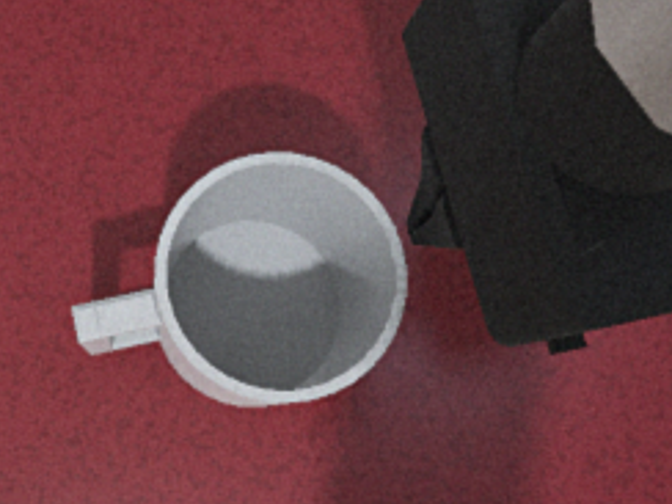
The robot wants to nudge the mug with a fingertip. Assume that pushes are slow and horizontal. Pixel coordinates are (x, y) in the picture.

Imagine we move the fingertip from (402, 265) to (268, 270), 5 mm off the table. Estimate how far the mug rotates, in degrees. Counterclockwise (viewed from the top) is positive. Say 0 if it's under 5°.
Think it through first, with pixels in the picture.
In the picture, it goes mostly left.
The center of mass is at (245, 299). Projected to the push's height, it's at (237, 310).
The push's line passes above the center of mass.
Pushing left, above the center of mass, turns it counterclockwise.
Answer: 12
